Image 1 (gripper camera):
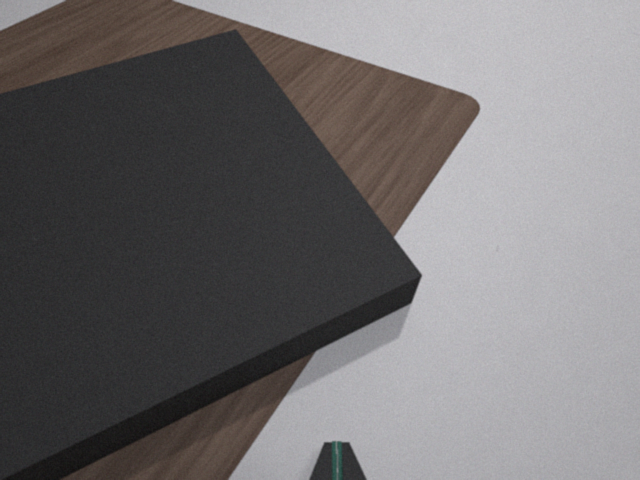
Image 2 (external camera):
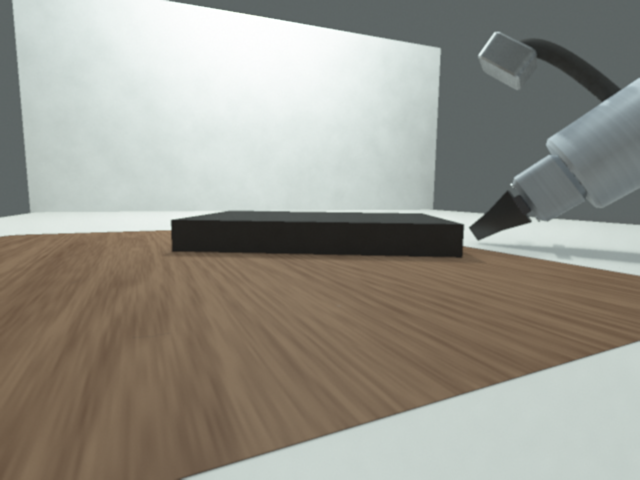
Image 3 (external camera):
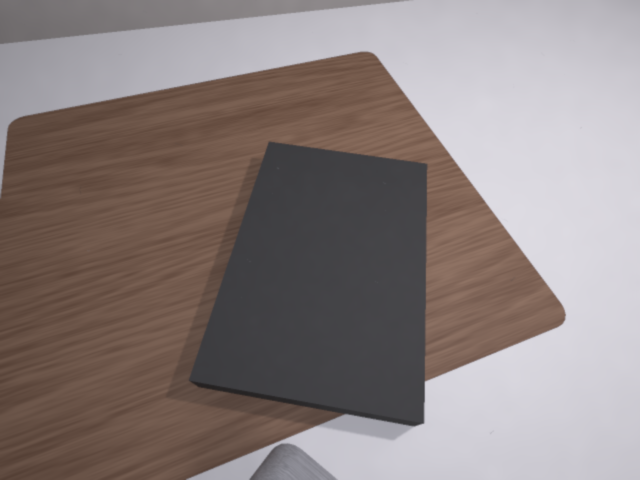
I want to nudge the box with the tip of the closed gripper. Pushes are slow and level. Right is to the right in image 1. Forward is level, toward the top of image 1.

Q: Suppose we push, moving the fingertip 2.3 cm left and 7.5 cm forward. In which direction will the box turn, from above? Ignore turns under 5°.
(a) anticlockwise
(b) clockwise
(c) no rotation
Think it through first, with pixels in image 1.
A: The push goes from [337, 458] to [279, 261].
In image 1, it goes mostly up.
The center of mass is at [172, 182]. Projected to the push's height, it's at [175, 187].
The push's line passes right of the center of mass.
Pushing up, right of the center of mass, turns it counterclockwise.
Answer: a

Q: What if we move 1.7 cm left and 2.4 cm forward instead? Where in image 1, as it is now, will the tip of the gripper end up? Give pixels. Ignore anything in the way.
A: [286, 380]

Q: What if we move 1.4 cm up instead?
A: [337, 454]

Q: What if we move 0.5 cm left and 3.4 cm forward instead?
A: [320, 352]
